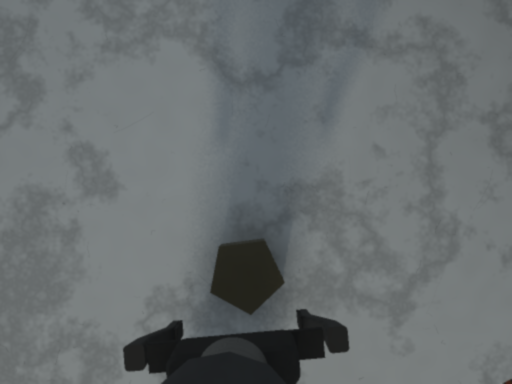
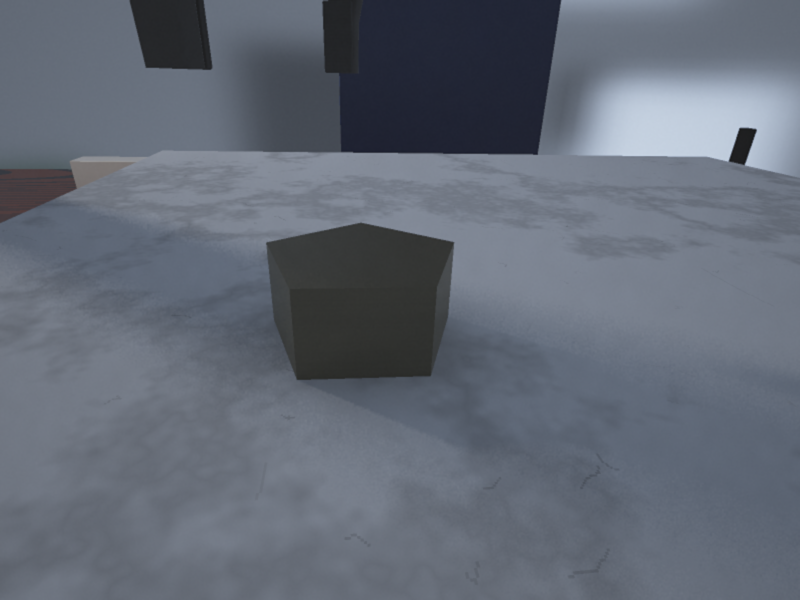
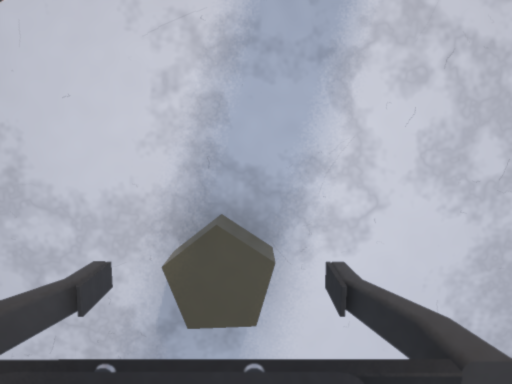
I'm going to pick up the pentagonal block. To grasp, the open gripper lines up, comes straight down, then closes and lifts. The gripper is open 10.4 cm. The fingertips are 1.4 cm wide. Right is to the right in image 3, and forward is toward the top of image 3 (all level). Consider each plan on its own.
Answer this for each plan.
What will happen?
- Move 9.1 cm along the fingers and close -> A finger catches its edge, and pushes it aside.
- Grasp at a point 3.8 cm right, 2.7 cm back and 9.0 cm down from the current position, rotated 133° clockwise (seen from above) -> A finger hits the pentagonal block on the way in.
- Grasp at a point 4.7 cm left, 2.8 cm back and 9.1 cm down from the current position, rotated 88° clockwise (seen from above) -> It slips out as the fingers close.
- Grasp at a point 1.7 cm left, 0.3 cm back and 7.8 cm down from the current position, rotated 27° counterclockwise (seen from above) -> It's held firmly, and lifts cleanly.
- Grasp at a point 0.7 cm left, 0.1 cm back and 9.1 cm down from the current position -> It slips out as the fingers close.
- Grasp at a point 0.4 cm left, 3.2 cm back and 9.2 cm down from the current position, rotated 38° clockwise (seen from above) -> It's held firmly, and lifts cleanly.
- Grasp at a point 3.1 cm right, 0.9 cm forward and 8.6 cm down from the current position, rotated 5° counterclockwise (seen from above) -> A finger hits the pentagonal block on the way in.
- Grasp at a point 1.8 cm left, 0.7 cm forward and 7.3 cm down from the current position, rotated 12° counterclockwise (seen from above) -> It slips out as the fingers close.
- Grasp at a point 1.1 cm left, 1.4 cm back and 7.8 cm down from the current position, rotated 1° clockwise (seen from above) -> It's held firmly, and lifts cleanly.
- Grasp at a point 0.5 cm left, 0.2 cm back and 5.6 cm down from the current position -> The fingers miss it, and close on air.
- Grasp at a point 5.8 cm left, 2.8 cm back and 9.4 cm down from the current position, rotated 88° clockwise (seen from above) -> The fingers miss it, and close on air.
